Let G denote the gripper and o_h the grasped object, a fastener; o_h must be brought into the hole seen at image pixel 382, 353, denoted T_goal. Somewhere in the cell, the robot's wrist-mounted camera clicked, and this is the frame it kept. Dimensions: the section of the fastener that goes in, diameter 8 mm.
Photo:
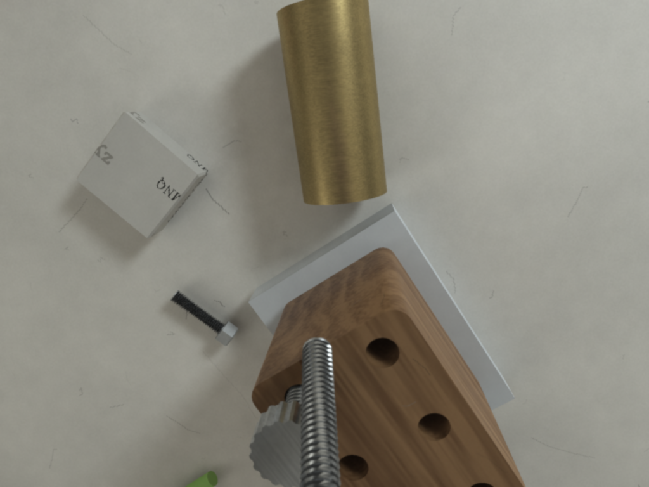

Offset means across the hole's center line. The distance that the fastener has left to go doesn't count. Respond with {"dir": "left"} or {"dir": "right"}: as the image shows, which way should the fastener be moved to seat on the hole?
{"dir": "right"}
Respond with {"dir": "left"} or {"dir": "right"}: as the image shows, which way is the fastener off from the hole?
{"dir": "left"}
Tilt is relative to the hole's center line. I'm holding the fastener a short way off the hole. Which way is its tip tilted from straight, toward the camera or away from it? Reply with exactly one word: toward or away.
toward
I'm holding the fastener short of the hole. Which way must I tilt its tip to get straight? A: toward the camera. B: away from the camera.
B
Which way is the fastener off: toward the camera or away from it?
Toward the camera, 2.7 mm.
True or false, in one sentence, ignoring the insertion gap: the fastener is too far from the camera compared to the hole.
False, it is not too far from the camera.
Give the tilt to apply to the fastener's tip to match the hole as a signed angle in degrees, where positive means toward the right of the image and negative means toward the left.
+6°
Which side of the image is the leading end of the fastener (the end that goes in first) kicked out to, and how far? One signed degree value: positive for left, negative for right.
6°
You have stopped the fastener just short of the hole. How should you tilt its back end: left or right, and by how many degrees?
Left, 6°
